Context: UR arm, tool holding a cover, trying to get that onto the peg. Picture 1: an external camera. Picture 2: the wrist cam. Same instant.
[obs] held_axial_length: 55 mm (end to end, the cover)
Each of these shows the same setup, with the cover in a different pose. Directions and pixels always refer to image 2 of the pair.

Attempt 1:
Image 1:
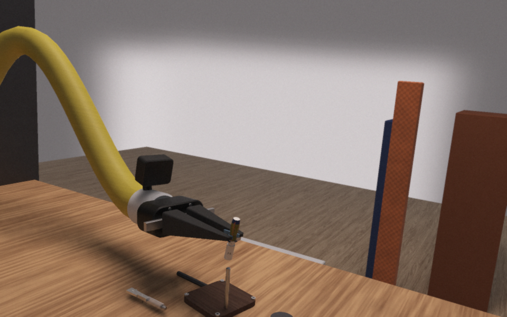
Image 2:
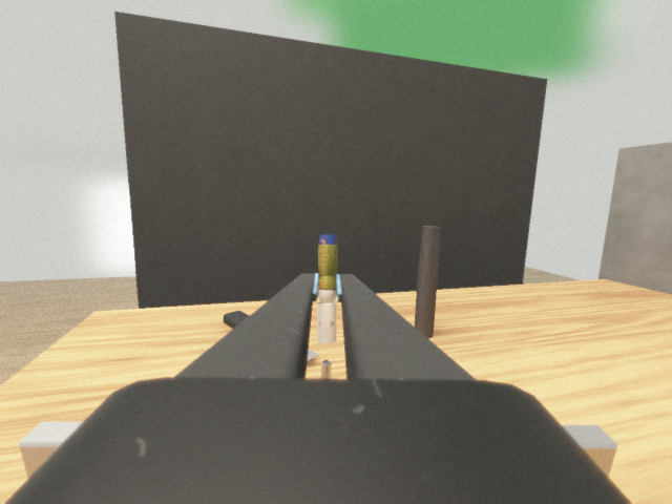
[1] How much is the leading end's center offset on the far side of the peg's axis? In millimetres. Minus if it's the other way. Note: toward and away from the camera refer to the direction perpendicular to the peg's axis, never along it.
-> -1.7

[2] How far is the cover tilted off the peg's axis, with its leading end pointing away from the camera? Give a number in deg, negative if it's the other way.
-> -11

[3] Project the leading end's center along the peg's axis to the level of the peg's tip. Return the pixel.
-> (326,362)

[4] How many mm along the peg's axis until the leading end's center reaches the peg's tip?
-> 11.7 mm

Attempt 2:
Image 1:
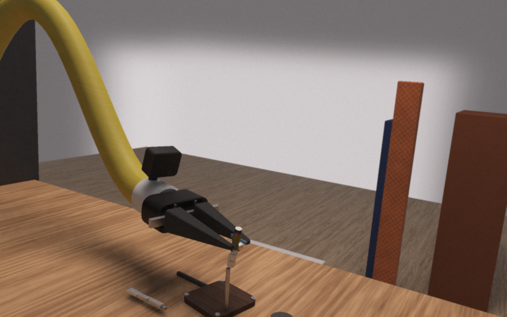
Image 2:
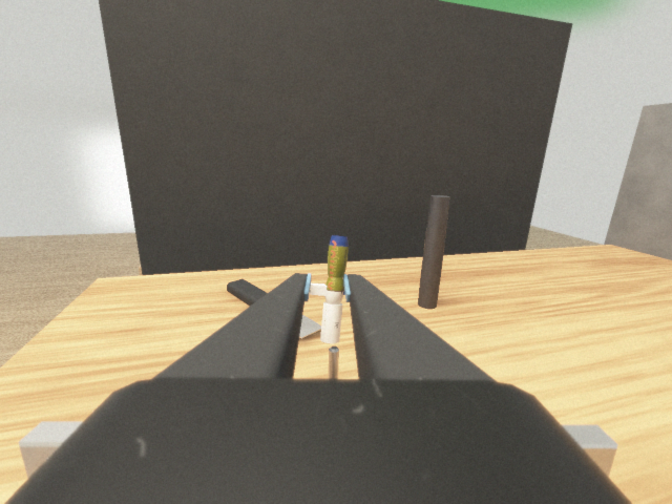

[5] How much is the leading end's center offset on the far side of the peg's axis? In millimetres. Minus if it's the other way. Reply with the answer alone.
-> 1.5

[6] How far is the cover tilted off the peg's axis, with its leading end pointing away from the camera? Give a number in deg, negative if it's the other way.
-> -15

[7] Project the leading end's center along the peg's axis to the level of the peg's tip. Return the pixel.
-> (329,345)

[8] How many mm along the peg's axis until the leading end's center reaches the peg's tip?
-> 2.8 mm

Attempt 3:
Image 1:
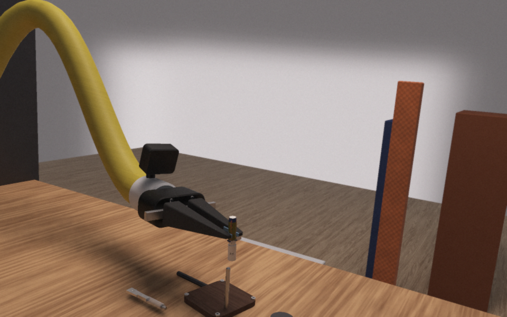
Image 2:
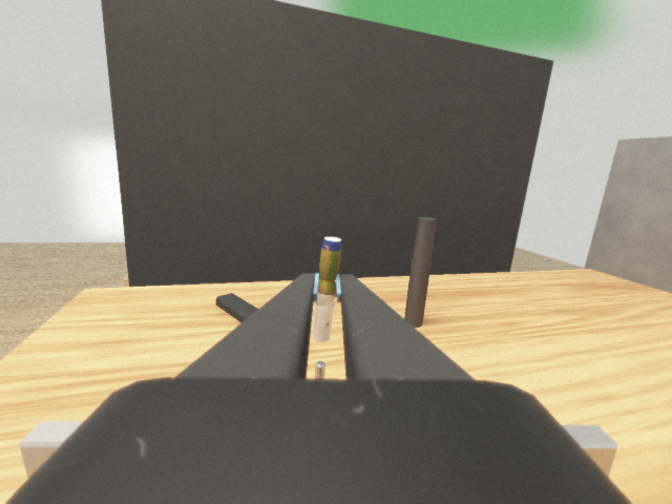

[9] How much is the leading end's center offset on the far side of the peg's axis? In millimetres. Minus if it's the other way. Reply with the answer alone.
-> 4.8

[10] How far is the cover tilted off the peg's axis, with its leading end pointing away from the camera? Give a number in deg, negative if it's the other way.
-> 0

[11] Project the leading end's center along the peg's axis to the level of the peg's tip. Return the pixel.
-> (319,357)

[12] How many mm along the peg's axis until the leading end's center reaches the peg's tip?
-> 12.1 mm

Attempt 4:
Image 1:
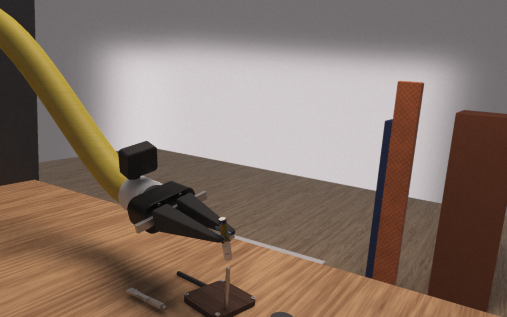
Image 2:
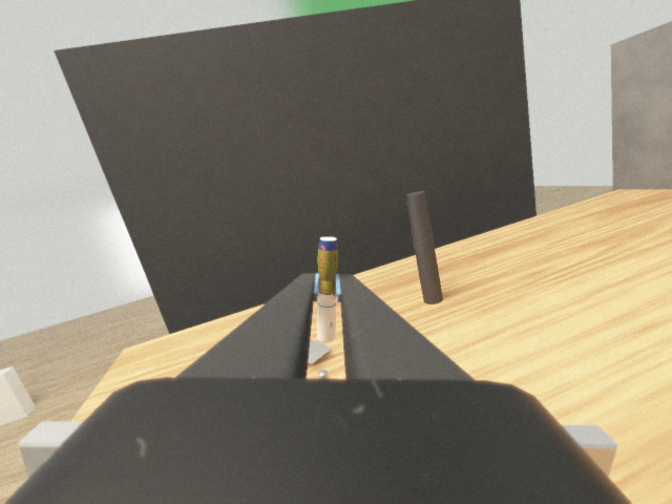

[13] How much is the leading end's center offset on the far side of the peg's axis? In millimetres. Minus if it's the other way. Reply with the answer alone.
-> 4.7

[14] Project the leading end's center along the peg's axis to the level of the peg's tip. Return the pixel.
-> (332,362)

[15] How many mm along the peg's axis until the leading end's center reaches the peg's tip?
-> 15.5 mm

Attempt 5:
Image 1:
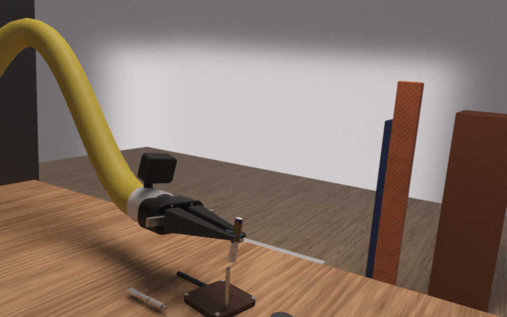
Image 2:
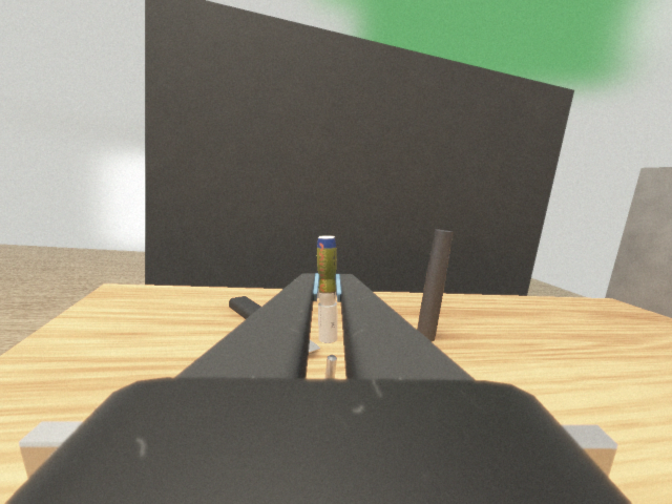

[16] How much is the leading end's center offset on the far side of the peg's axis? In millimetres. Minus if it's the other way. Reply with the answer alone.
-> 1.8

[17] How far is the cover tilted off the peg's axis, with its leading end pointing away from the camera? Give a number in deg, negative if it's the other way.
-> -1

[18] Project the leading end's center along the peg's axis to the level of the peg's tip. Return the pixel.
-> (326,353)

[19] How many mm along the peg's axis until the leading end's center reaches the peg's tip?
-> 8.1 mm
